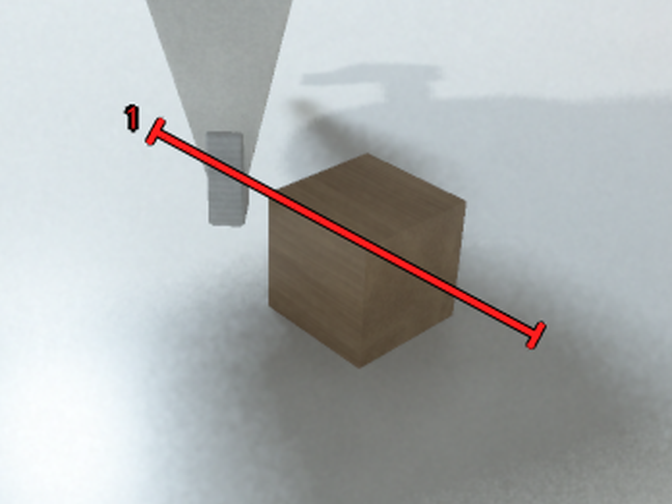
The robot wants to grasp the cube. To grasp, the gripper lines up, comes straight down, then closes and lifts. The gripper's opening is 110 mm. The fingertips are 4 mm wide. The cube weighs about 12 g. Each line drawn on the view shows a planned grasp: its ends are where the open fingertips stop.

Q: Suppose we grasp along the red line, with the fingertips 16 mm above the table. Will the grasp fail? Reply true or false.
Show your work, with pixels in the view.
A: Open fingertips: [155, 131] and [536, 335]
Way in: clear.
The fingers overlap it by 11 mm from their tips.
Width at the pads: 26 mm
Once gripped, the pads press on it head-on.
Weight: about 12 g
Center of mass: [363, 255], 0 mm horizontally from the middle of where it's gripped
The pads can hold that.
Answer: false
